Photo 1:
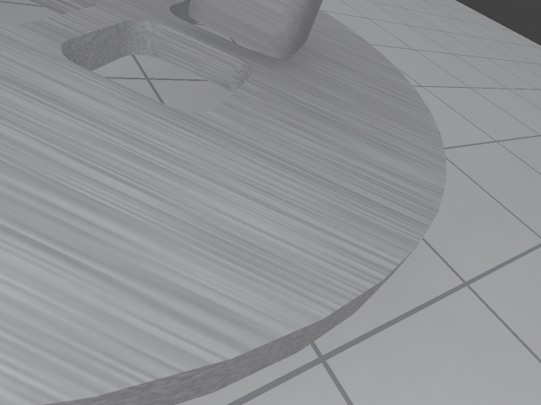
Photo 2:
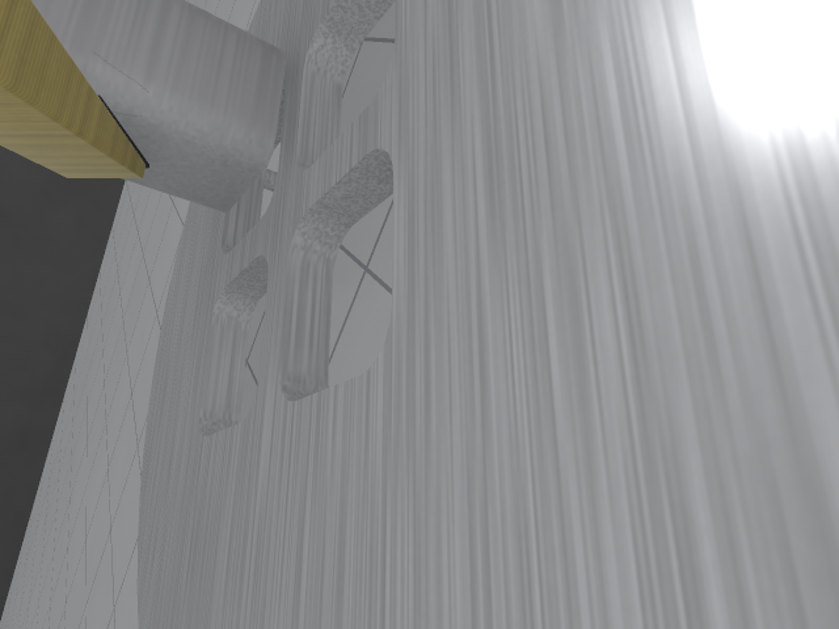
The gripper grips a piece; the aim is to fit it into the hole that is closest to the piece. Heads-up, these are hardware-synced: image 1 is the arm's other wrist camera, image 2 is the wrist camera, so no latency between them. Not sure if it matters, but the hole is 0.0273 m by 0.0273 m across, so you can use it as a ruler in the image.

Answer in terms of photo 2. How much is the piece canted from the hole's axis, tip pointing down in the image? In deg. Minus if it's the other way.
1

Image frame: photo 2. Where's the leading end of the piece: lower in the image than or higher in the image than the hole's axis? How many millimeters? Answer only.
Higher, 6.5 mm

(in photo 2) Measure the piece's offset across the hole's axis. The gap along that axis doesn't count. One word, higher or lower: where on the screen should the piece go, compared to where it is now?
lower

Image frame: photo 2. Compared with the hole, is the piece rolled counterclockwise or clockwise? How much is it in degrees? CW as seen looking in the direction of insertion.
0°

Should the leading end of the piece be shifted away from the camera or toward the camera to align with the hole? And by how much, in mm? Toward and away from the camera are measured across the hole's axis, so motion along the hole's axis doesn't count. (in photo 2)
Away, 0.1 mm

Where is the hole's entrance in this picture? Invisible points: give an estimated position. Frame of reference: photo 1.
(236, 21)

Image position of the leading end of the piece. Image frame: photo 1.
(252, 26)

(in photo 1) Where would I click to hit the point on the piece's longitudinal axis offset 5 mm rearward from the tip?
(258, 5)

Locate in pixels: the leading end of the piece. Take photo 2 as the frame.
(253, 134)

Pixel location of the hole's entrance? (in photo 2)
(251, 171)

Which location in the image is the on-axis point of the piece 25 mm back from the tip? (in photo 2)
(103, 72)

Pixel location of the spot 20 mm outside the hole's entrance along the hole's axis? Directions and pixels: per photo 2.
(136, 131)

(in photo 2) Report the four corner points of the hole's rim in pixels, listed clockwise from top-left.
(287, 69), (274, 203), (218, 263), (233, 146)

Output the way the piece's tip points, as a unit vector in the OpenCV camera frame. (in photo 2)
[0.81, 0.23, 0.54]

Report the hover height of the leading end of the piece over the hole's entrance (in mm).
1.6 mm

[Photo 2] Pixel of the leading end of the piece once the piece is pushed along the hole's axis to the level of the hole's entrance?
(261, 137)

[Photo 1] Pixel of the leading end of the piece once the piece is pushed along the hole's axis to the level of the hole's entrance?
(250, 33)

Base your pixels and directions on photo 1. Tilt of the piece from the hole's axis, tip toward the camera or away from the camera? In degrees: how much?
0°
